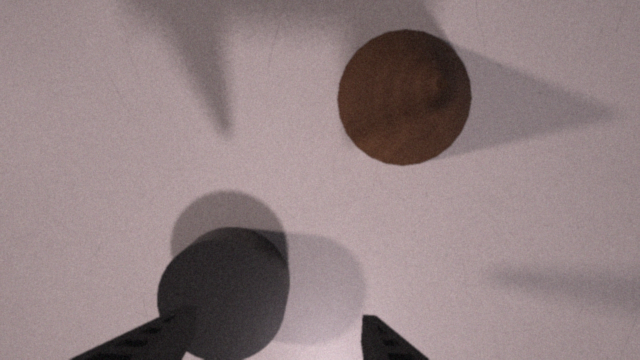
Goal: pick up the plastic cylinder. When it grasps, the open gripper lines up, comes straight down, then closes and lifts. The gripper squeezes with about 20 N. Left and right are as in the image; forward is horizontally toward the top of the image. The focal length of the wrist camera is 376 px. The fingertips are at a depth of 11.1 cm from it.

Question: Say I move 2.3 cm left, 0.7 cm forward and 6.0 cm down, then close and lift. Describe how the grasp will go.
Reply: A finger hits the plastic cylinder on the way in.

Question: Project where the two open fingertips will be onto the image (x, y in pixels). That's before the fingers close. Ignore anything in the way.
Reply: [189, 239] and [297, 245]
